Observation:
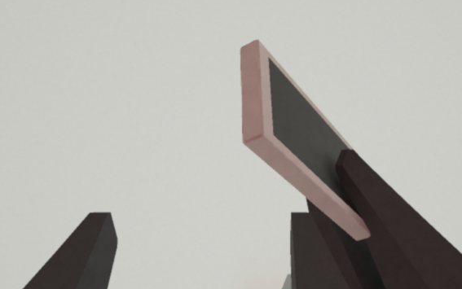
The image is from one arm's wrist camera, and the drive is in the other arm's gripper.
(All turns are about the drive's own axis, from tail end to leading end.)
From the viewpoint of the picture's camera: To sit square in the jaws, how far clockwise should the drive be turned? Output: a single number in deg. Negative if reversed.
+18
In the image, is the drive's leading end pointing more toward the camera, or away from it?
toward
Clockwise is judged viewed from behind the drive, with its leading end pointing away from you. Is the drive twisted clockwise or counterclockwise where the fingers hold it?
clockwise
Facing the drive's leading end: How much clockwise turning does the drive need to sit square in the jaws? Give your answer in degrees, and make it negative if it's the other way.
+18
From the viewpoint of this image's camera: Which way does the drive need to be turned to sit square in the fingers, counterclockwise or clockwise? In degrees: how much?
clockwise, 18°
